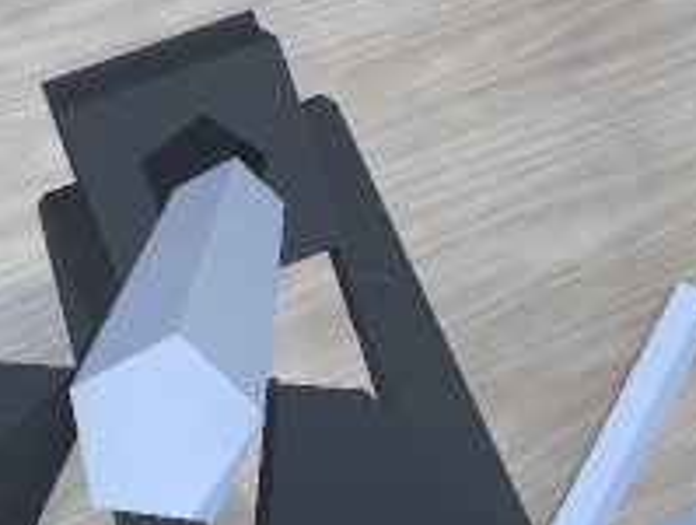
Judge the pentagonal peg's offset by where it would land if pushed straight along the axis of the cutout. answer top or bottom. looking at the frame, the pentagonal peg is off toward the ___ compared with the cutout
bottom
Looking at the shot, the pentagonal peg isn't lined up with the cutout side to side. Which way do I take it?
Left
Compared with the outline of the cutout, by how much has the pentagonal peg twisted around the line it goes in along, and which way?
Clockwise, 8°.
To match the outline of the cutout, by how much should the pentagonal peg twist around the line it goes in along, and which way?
Anticlockwise, 8°.
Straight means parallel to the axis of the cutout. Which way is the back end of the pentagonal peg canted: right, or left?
It's canted left.
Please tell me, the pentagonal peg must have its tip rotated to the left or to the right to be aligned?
To the left.
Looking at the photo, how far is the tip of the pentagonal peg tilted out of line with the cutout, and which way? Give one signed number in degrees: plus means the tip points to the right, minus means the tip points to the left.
10°
